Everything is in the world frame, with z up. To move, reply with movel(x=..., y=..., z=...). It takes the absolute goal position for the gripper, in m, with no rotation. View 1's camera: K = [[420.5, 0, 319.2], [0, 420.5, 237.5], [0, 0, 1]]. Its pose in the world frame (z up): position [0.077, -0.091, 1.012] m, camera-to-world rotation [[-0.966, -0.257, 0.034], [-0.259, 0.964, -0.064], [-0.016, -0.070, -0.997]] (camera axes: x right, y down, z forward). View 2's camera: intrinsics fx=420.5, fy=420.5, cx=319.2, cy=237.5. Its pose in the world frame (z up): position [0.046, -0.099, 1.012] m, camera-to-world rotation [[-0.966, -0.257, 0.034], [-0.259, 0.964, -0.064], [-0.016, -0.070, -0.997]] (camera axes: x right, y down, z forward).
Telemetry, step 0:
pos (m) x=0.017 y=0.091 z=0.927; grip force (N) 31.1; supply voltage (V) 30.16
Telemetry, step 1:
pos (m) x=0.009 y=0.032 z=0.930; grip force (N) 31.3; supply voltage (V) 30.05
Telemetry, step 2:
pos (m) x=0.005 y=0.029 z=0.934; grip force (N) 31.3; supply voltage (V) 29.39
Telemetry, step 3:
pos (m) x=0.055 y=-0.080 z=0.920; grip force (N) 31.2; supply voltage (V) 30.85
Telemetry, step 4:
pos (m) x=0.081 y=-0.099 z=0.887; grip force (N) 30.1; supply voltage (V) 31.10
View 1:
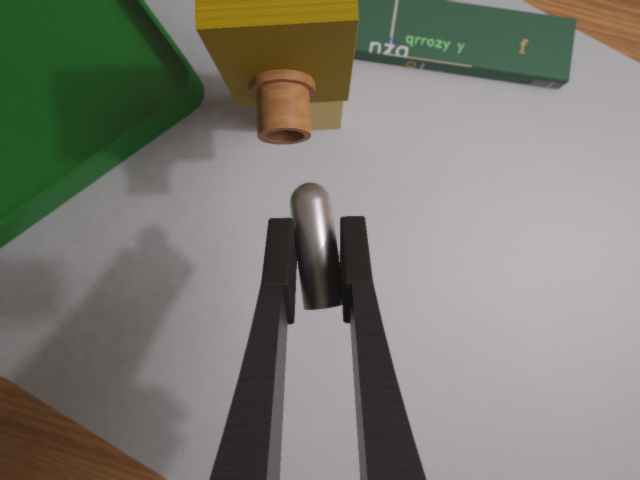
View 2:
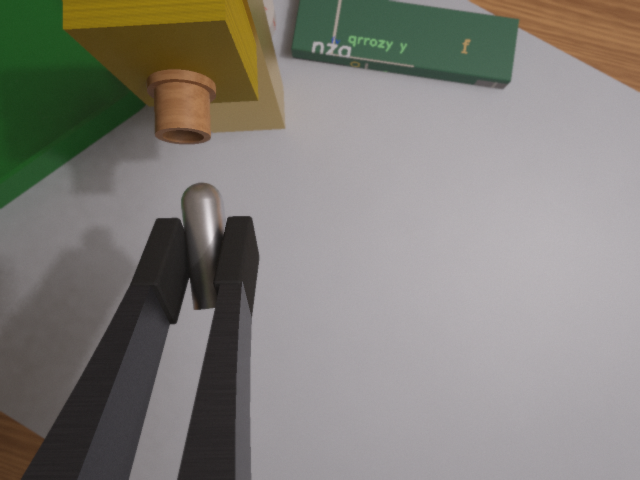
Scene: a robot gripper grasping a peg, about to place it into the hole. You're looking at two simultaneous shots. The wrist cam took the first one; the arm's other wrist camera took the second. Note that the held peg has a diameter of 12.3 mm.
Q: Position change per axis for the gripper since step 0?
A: x=0.064 y=-0.190 z=-0.040

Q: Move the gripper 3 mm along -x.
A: movel(x=0.078, y=-0.099, z=0.887)

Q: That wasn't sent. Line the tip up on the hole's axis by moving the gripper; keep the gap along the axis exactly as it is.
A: movel(x=0.088, y=-0.097, z=0.880)
